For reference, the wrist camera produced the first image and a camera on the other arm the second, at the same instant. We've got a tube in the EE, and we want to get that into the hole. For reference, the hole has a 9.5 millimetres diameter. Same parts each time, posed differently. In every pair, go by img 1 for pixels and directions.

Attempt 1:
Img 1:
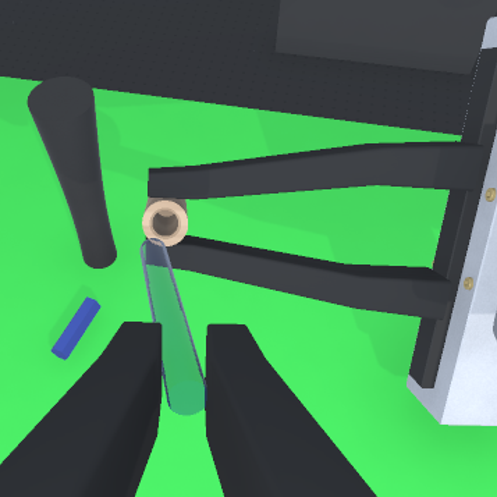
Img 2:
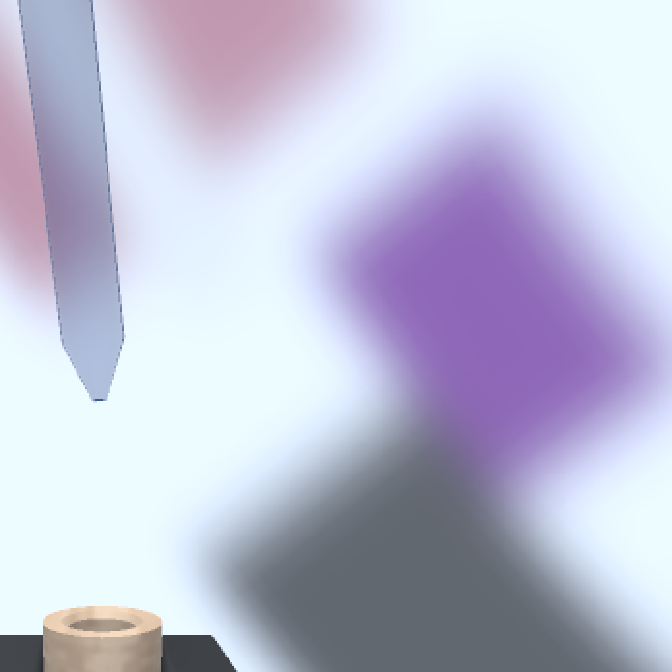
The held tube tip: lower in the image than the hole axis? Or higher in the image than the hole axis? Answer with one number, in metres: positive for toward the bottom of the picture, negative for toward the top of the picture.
0.000

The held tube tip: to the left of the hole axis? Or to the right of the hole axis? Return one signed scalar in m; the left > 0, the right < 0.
0.004
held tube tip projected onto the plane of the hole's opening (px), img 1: [154, 224]
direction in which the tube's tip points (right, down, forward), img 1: [-0.14, -0.48, 0.86]

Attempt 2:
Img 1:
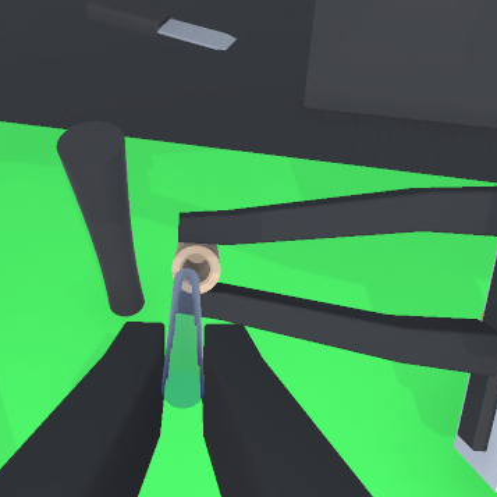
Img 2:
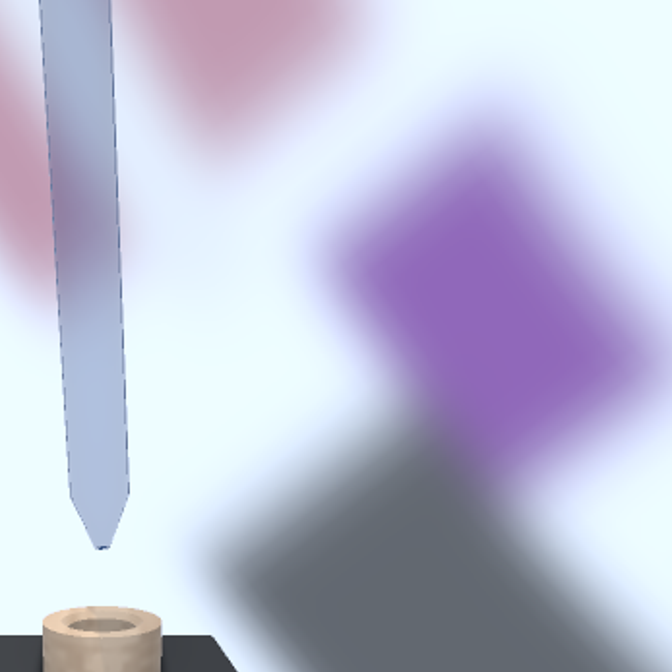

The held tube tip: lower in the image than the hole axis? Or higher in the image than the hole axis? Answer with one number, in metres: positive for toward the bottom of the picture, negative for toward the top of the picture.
0.000

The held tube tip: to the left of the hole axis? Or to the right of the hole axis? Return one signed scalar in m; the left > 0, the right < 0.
0.003
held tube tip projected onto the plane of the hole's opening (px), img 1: [187, 269]
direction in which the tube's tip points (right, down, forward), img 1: [0.00, -0.35, 0.94]
